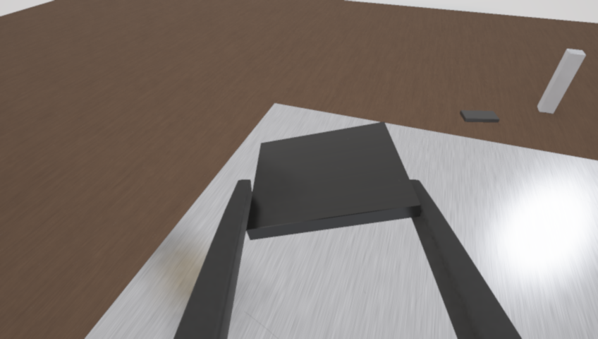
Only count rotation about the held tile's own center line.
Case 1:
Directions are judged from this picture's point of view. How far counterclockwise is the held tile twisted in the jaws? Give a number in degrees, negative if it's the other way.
+11
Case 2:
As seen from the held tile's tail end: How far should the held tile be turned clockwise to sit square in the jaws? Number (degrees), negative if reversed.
+11
